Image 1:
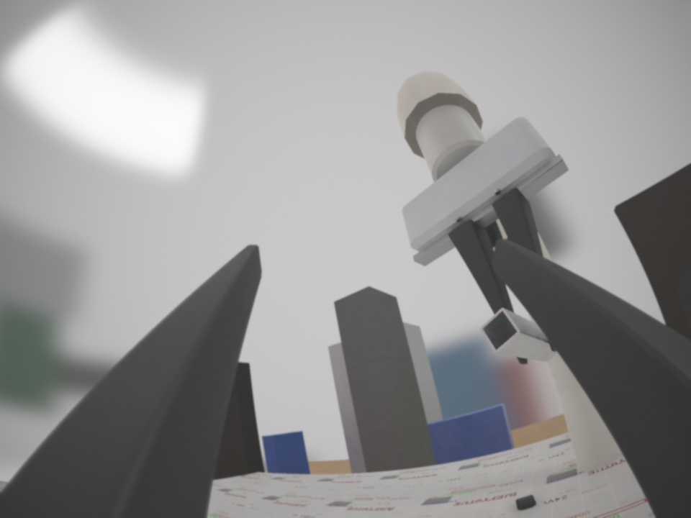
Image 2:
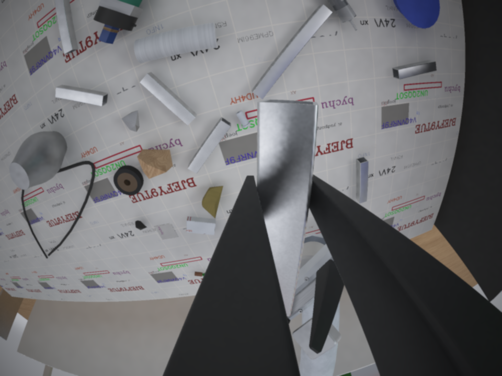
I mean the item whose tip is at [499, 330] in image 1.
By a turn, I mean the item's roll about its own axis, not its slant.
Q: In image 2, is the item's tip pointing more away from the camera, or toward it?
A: away

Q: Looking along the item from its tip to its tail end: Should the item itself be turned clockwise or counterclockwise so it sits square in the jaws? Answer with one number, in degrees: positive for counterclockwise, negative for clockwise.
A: -18

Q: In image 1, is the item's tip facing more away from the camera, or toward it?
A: toward

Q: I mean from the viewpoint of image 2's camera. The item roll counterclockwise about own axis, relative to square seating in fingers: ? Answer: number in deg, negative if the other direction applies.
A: -18

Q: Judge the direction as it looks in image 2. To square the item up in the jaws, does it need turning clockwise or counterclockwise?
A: counterclockwise
